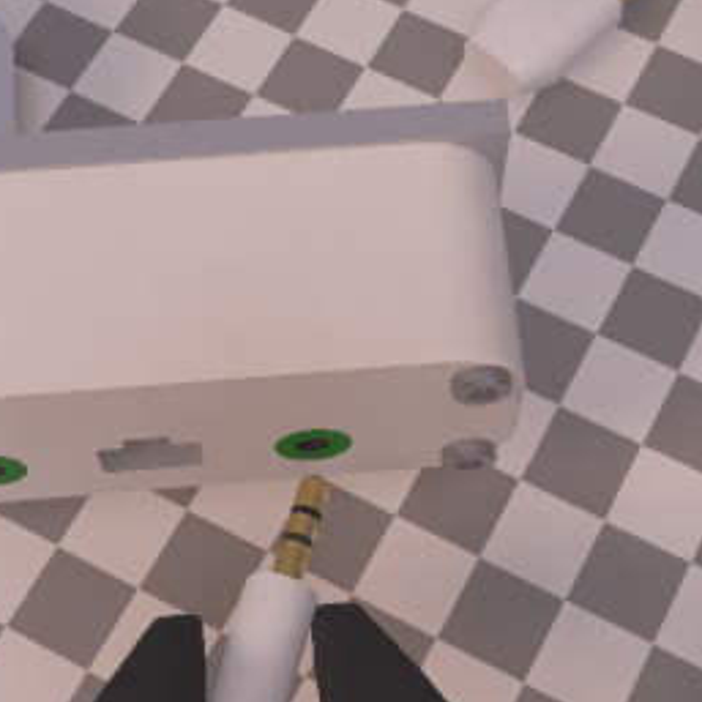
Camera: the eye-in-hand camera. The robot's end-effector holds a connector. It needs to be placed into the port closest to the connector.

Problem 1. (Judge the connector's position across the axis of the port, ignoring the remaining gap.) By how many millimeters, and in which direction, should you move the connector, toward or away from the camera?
2 mm away from the camera

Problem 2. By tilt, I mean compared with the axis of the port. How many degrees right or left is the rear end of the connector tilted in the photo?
20° left.

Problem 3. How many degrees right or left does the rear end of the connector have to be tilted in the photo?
20° right.

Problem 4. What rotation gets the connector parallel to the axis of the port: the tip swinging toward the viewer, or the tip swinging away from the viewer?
Toward

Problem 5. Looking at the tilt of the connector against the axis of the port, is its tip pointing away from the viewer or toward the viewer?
Away
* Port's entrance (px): (313, 444)
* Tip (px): (316, 480)
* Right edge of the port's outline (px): (330, 443)
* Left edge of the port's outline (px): (295, 446)
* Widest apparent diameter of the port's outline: 35 px
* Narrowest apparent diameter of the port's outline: 13 px
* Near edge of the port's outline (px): (312, 438)
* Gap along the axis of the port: 5 mm
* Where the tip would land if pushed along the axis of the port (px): (312, 436)
